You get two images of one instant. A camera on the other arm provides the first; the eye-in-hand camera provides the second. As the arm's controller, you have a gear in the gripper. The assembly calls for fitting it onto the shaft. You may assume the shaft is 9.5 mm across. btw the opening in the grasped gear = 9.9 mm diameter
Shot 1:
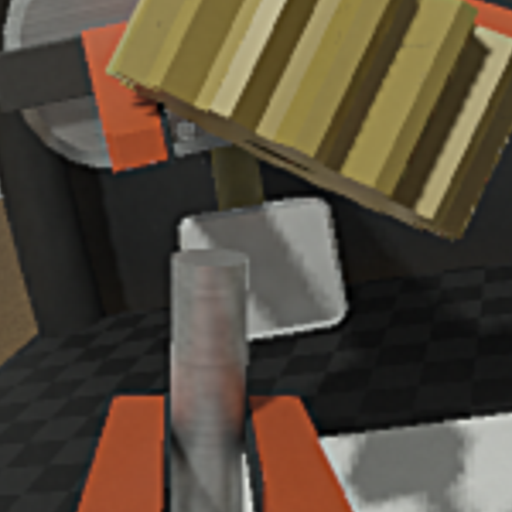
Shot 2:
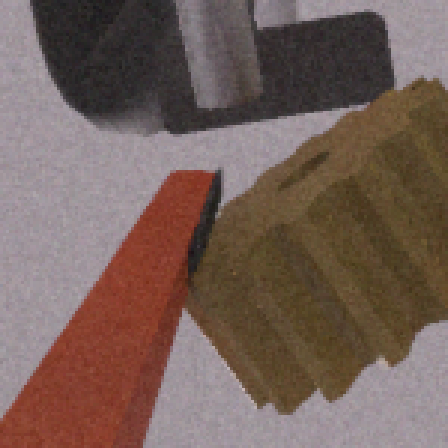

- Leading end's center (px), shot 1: [279, 156]
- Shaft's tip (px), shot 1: [210, 257]
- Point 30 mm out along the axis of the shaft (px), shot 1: [214, 12]
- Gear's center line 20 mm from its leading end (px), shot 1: [349, 11]
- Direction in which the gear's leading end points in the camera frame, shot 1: [-0.43, 0.90, -0.01]
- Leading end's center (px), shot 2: [303, 171]
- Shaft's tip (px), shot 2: [230, 96]
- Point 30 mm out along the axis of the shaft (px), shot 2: [268, 287]
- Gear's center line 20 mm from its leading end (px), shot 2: [382, 282]
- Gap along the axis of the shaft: 12.5 mm
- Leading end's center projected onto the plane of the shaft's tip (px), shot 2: [287, 89]
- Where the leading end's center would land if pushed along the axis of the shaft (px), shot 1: [276, 255]

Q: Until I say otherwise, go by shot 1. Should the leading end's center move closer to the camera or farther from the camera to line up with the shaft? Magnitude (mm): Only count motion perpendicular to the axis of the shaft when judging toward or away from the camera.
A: Closer, 1.9 mm

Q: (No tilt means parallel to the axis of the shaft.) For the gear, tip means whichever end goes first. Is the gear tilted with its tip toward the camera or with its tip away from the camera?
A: It's tilted 10° with its tip toward the camera.

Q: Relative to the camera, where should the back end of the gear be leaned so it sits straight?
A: Toward the camera

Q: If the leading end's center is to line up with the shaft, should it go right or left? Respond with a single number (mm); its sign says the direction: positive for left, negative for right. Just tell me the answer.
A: +8.2

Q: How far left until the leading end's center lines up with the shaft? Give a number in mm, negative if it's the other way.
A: +8.2

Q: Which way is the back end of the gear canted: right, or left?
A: It's canted right.

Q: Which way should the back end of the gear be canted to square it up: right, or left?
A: It should be canted left.
